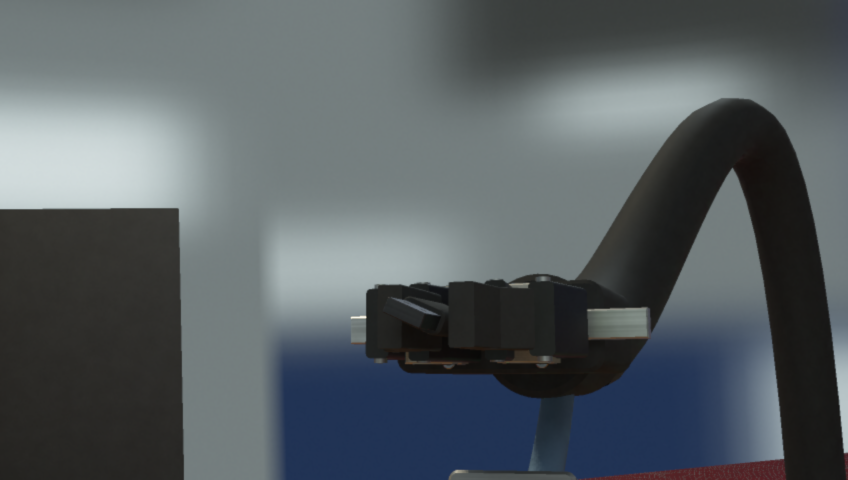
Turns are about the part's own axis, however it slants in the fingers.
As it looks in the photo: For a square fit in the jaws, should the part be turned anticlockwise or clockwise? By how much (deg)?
Anticlockwise, 23.9°

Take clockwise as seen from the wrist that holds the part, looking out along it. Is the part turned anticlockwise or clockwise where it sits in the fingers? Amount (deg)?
Anticlockwise, 23.9°

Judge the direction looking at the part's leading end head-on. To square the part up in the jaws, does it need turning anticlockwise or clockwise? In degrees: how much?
Anticlockwise, 23.9°
